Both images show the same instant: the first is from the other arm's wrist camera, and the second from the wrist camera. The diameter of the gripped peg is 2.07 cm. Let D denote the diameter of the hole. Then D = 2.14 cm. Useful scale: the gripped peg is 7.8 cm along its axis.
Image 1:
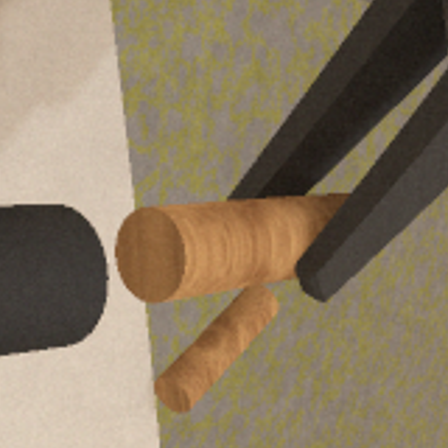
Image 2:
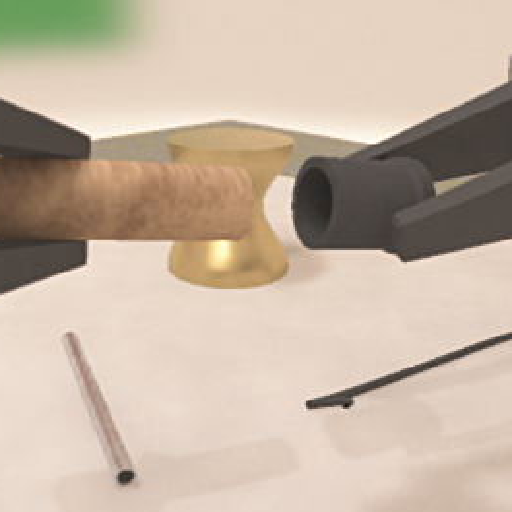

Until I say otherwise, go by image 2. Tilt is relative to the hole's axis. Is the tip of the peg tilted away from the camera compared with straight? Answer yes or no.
yes
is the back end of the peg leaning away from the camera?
no
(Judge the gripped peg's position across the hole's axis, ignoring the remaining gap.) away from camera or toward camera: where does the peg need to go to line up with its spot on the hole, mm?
away from camera, 2.5 mm
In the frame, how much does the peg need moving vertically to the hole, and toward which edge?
1.1 mm, toward the top edge
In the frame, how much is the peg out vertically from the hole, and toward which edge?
1.1 mm, toward the bottom edge
